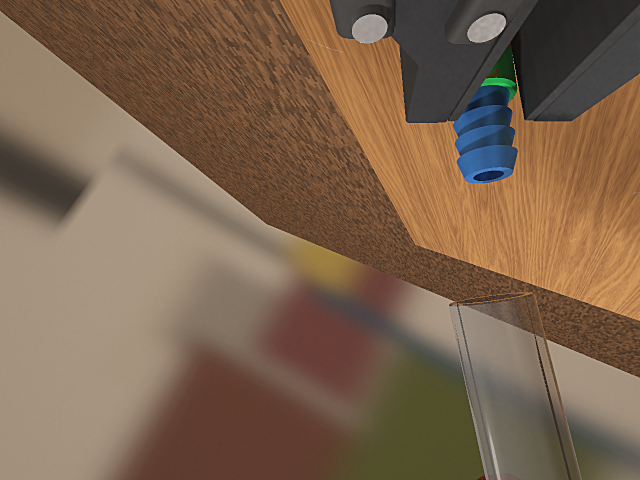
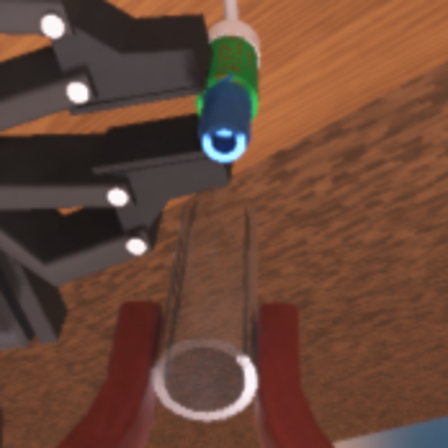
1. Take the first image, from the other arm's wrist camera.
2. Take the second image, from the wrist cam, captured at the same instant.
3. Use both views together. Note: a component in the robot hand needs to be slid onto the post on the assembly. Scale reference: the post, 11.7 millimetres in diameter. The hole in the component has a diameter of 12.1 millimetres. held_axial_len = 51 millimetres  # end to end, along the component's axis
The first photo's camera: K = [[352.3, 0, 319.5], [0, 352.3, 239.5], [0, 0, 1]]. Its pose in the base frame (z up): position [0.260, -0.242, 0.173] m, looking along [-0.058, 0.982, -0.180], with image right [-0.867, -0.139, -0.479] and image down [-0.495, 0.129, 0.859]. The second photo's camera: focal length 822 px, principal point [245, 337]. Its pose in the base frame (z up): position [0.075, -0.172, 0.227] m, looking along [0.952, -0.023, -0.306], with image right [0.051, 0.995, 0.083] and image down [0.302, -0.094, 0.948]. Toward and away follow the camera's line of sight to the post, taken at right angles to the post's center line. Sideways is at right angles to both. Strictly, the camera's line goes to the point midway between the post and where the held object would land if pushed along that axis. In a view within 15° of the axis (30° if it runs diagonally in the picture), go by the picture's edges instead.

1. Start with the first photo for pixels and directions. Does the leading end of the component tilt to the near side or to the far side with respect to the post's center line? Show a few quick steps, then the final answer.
If it were straight, the component would be seen about 89° from end-on
It's seen about 94° from end-on
Its back end leans 94 - 89 = 5° to the far side, so its leading end points to the near side
Answer: Near side

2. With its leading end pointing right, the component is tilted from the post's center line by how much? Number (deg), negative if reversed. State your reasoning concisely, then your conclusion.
Leading end at [489, 298]
30 mm back along its center line: [528, 466]
If it were straight, that would be at [508, 471]
The difference has a component of 21.6 px right
At about 6.52 px/mm, that's 21.6 / 6.52 = 3.3 mm
Its back end leans asin(3.3 / 30) = 6° that way, so its leading end points left
Answer: -6

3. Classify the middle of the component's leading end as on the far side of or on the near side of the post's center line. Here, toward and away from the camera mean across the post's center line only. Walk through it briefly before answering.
The first photo: leading end at [489, 298], post at [488, 175]
The second photo: leading end at [219, 221], post at [224, 142]
Let g be the gap along the axis, d the offset away from the first photo's camera, and s the offset to the right in the first photo
s ≈ -2.3 mm
In the first photo it looks 23.1 mm out along the axis: 0.95 g + 0.33 d = 23.1
In the second photo it looks 15.1 mm out along the axis: 0.5 g - 0.6 d - 0.62 s = 15.1
Solving: g = 25.0 mm, d = -2.0 mm
Answer: Near side

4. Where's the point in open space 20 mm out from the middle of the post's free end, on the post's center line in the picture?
[499, 272]

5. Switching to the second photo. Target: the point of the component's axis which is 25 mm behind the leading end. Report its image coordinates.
[213, 286]

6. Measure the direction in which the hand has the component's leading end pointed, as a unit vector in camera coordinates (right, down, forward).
[0.01, -0.57, 0.82]

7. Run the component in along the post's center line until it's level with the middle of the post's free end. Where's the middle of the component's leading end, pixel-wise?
[224, 155]

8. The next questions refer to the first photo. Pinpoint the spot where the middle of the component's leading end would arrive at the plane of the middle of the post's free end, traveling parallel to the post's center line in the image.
[475, 174]
